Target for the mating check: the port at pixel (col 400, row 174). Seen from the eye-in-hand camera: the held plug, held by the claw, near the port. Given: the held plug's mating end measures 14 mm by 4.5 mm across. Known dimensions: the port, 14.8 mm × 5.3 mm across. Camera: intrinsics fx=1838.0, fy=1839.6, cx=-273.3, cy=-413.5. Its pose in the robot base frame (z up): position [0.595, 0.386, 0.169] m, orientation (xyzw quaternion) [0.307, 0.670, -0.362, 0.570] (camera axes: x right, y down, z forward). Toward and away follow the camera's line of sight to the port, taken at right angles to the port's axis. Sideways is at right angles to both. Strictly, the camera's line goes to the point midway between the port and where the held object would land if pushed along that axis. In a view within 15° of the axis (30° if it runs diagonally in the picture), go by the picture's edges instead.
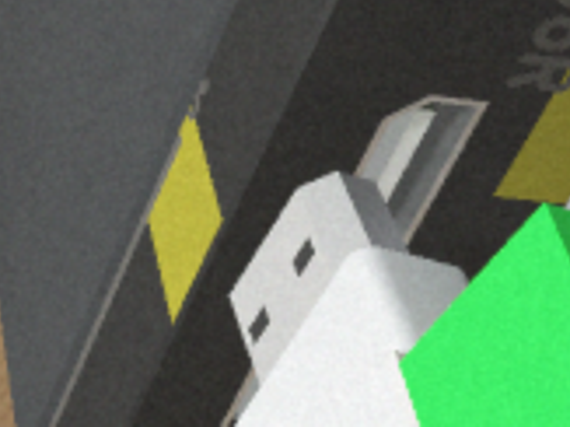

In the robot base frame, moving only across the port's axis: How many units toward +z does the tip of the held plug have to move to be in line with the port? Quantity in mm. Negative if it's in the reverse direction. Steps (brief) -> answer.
Move to the right ≈ 8.2 mm, along [-0.52, 0.00, -0.85]
Move away from the viewer ≈ 5.3 mm, along [0.85, 0.00, -0.52]
z: 8.2 × -0.85 + 5.3 × -0.52 = -9.7 mm
So: -9.7

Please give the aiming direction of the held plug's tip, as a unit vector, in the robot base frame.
[0.13, -0.99, 0.01]

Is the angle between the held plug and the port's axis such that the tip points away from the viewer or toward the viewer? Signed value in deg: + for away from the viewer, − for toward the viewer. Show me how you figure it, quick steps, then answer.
Tip at (292, 248)
10 mm back along its center line: (342, 374)
If it were straight, that would be at (335, 388)
The difference has a component of 10.7 px toward the viewer
At about 9.82 px/mm, that's 10.7 / 9.82 = 1.1 mm
Its tail end leans asin(1.1 / 10) = 6° that way, so its tip points away from the viewer
So: 6

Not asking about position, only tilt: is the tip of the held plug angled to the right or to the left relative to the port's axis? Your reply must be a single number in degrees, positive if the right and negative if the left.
-4

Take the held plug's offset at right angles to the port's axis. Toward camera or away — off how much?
5.3 mm toward the camera.

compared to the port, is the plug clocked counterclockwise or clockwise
clockwise

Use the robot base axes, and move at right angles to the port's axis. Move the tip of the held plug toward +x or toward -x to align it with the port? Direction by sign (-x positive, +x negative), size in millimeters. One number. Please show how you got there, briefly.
Move to the right ≈ 8.2 mm, along [-0.52, 0.00, -0.85]
Move away from the viewer ≈ 5.3 mm, along [0.85, 0.00, -0.52]
x: 8.2 × -0.52 + 5.3 × 0.85 = 0.2 mm
So: -0.2

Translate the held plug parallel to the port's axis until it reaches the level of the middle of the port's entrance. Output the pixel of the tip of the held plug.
(265, 156)

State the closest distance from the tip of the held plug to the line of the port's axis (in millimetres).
9.8 mm
